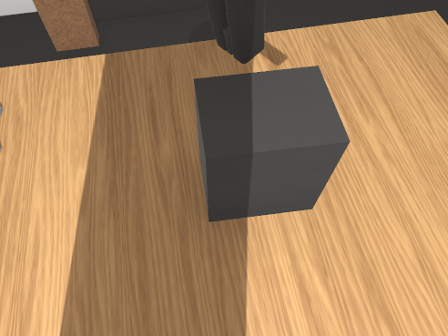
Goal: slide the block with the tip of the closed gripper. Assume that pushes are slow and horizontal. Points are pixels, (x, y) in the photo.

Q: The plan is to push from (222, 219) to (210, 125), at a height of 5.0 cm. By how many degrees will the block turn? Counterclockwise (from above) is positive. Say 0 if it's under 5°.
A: -49
